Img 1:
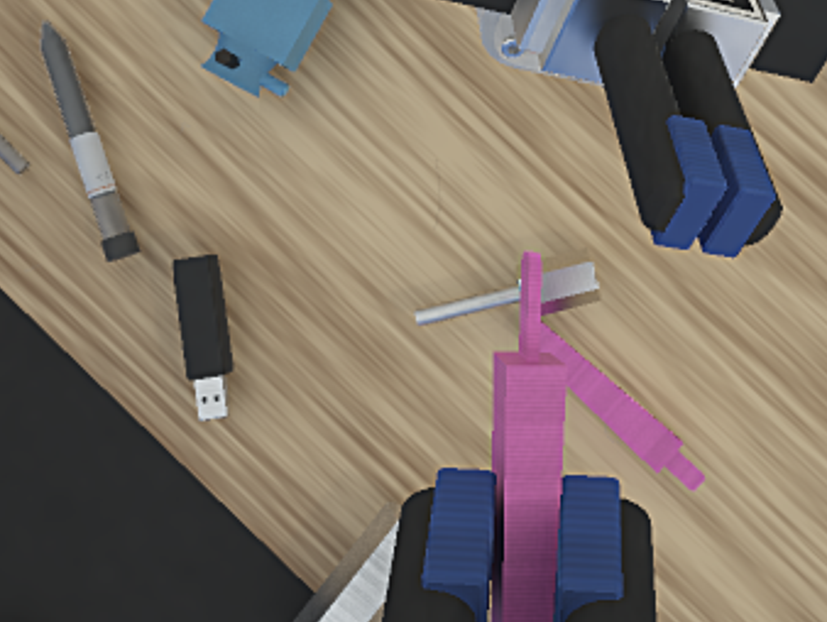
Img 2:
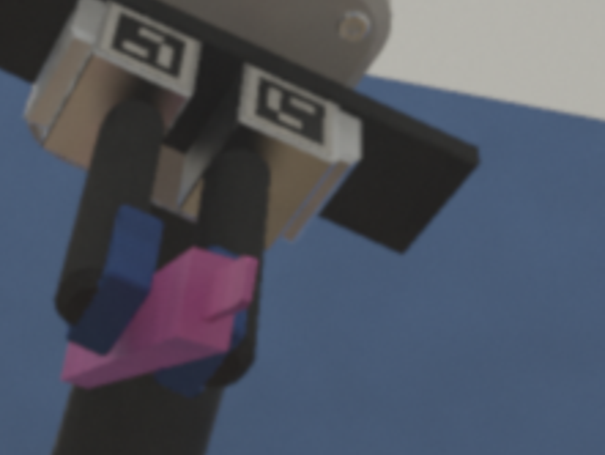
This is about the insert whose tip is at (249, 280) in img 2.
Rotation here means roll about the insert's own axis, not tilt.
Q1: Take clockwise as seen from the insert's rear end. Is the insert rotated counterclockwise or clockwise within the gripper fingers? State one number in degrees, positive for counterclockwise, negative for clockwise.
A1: -10
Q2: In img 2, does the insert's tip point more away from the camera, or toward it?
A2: toward
